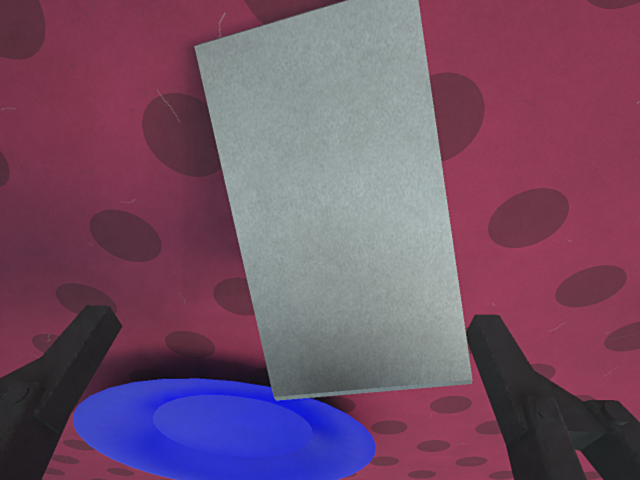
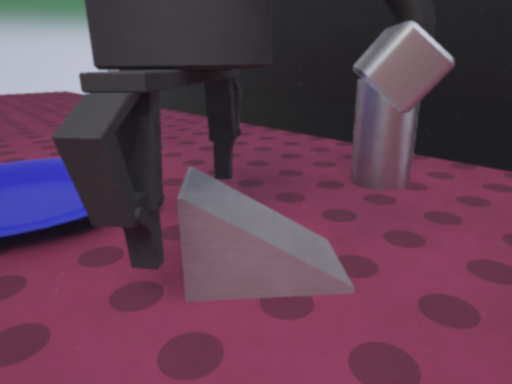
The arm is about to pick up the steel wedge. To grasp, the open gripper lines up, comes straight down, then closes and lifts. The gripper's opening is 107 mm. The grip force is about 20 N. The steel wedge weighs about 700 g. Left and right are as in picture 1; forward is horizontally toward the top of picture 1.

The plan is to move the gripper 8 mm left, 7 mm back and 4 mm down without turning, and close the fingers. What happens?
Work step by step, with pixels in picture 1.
Open fingertips: (106, 318) and (432, 326)
Their height above the table: 21 mm
Way in: clear.
The fingers overlap it by 27 mm from their tips.
They only catch its edge, so the first finger pushes it aside.
Answer: A finger catches its edge, and pushes it aside.
